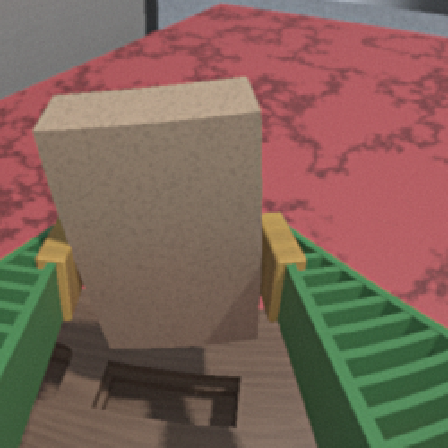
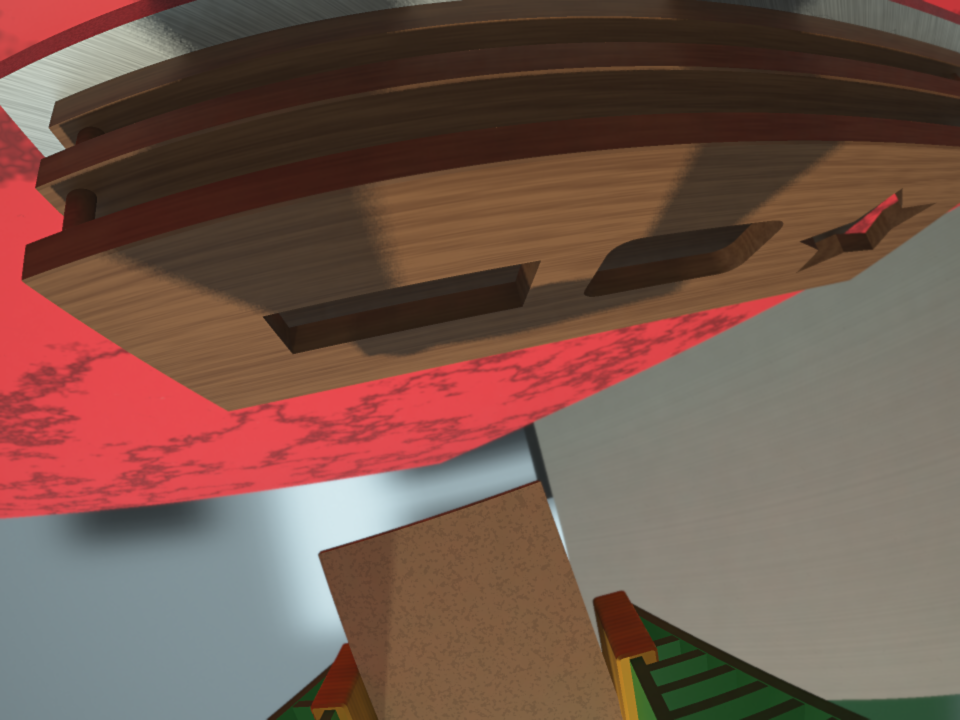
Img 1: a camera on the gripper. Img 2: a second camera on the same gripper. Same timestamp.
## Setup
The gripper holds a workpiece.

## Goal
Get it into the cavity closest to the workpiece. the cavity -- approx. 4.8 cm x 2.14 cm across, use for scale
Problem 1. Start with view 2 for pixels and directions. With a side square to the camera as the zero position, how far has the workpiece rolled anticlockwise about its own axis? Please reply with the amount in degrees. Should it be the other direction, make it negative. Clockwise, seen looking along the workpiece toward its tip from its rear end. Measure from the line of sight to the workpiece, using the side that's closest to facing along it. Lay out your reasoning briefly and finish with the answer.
Across its tip, its midline runs from (332, 547) to (535, 480)
Square to the camera, that would run from (328, 548) to (533, 481)
So it's rolled about 10° anticlockwise
Answer: +10

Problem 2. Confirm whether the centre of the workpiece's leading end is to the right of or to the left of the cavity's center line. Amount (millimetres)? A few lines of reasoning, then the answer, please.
Tip at (431, 516), cavity at (405, 310)
Gap along the axis ≈ 37.0 mm
Pushed straight in, it lands at (390, 329)
Its miss has a component of 18.5 px to the left
Scale that way ≈ 5.25 px/mm
Offset = 18.5 / 5.25 = 3.5 mm
Answer: 3.5 mm left

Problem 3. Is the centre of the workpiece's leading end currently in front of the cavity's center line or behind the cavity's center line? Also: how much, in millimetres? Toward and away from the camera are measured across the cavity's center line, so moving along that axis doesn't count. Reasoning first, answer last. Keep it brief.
View 2: tip at (431, 516), cavity at (405, 310)
View 1: tip at (183, 327), cavity at (168, 395)
Let g be the gap along the axis, d the offset away from view 2's camera, and s the offset to the right in view 2
s ≈ -3.5 mm
In view 2 it looks 37.5 mm out along the axis: 0.93 g + 0.37 d + 0.01 s = 37.5
In view 1 it looks 21.2 mm out along the axis: 0.38 g + 0.91 d + 0.18 s = 21.2
Solving: g = 37.0 mm, d = 8.6 mm
Answer: 8.6 mm behind

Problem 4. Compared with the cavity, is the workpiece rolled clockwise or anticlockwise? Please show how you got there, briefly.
Across its tip, its midline runs from (332, 547) to (535, 480)
Matched to the cavity, that would run from (328, 548) to (533, 481)
So it's rolled about 9° anticlockwise
Answer: anticlockwise

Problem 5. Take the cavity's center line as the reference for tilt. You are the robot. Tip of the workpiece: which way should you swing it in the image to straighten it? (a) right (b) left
a

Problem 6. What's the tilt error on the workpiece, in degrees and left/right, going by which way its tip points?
6° left

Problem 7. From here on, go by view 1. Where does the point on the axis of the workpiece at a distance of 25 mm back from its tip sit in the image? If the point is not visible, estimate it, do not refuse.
(174, 277)

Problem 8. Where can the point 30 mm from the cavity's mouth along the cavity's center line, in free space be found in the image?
(166, 359)

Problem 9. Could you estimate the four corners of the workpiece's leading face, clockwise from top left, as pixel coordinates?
(117, 311), (249, 302), (255, 338), (112, 347)

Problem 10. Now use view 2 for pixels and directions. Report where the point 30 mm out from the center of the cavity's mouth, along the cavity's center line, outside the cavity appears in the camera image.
(441, 472)

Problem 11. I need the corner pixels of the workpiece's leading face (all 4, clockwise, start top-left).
(320, 550), (536, 479), (534, 481), (344, 544)

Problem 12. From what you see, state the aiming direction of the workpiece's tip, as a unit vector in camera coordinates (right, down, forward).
[-0.33, -0.91, 0.24]

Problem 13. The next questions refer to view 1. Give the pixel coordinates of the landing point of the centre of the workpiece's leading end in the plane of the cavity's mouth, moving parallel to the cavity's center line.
(182, 376)
